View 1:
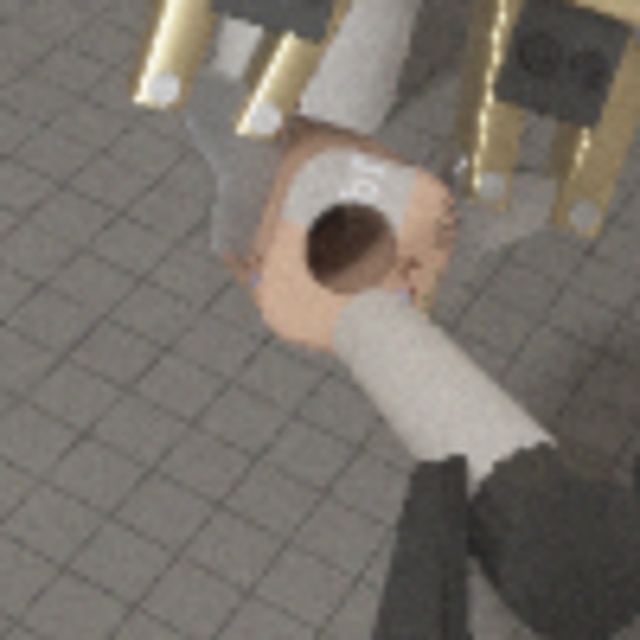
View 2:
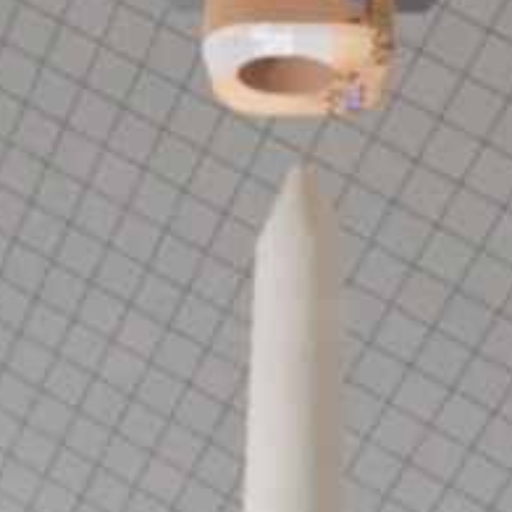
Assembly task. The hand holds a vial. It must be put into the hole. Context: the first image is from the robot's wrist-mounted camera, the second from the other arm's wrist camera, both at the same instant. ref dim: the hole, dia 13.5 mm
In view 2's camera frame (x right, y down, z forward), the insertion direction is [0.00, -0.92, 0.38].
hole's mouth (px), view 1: (350, 248)
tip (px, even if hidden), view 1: (363, 317)
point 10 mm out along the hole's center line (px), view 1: (363, 260)
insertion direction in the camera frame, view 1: [-0.24, -0.09, 0.97]
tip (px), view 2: (303, 169)
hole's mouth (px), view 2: (286, 76)
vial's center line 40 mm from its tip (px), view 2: (295, 492)
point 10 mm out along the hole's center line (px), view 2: (285, 146)
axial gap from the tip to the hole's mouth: 10.8 mm
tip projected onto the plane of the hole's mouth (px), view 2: (303, 97)
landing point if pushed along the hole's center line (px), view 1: (349, 302)
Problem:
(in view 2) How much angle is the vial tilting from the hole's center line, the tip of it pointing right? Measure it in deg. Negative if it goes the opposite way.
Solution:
1
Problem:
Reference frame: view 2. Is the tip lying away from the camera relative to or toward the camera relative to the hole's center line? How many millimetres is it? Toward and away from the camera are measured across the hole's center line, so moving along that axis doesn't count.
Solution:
away, 7.2 mm
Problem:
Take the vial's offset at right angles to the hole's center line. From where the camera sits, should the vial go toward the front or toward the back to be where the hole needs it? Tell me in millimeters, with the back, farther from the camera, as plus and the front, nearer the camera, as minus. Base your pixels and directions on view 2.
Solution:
-7.2 mm
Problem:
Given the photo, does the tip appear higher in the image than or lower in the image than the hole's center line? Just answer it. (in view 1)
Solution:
lower
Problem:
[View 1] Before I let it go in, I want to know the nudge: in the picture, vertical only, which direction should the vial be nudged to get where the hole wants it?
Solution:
Up
